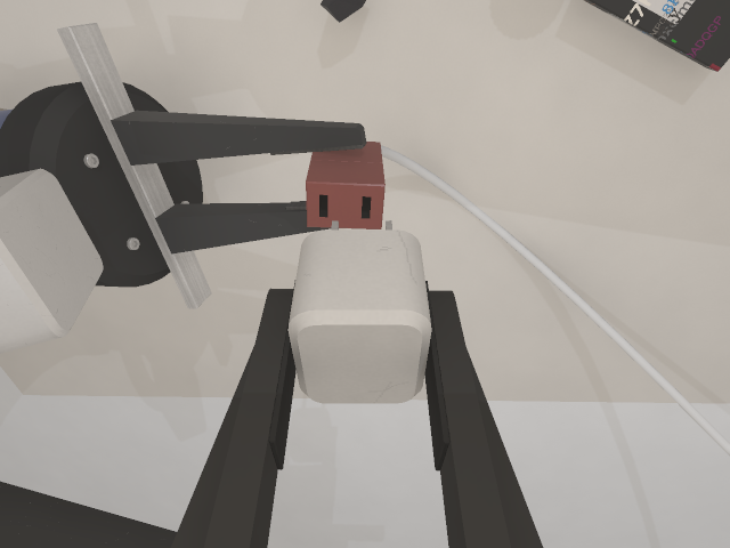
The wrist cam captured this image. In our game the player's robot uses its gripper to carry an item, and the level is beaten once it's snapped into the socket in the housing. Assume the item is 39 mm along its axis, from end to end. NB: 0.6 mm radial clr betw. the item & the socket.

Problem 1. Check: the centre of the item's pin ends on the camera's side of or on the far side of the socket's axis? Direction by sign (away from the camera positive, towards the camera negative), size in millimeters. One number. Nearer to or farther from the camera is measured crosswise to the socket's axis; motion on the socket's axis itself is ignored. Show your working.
Tip at (362, 230), socket at (345, 207)
Gap along the axis ≈ 25.7 mm
Pushed straight in, it lands at (361, 184)
Its miss has a component of 22.9 px towards the camera
Scale that way ≈ 3.08 px/mm
Offset = 22.9 / 3.08 = 7.4 mm
=> -7.4
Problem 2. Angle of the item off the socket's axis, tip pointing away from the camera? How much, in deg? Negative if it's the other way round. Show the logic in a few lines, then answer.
Tip at (362, 230)
30 mm back along its center line: (360, 327)
If it were straight, that would be at (363, 311)
The difference has a component of 17.2 px away from the camera
At about 3.91 px/mm, that's 17.2 / 3.91 = 4.4 mm
Its back end leans asin(4.4 / 30) = 8° that way, so its tip points towards the camera
=> -8
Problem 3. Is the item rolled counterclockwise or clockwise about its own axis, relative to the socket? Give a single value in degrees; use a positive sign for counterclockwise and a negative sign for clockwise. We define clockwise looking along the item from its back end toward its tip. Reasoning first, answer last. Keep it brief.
Across its tip, its midline runs from (332, 230) to (391, 229)
Matched to the socket, that would run from (332, 228) to (391, 231)
So it's rolled about 3° counterclockwise
=> +3
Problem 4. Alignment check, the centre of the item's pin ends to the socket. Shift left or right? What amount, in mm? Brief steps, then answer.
Tip at (362, 230), socket at (345, 207)
Gap along the axis ≈ 25.7 mm
Pushed straight in, it lands at (361, 184)
Its miss has a component of 16.0 px right
Scale that way ≈ 3.39 px/mm
Offset = 16.0 / 3.39 = 4.7 mm
=> 4.7 mm left
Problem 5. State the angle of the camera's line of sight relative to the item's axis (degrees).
39
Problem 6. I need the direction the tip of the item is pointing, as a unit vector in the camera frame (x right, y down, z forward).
[0.00, -0.69, 0.72]
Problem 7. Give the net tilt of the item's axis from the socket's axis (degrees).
8
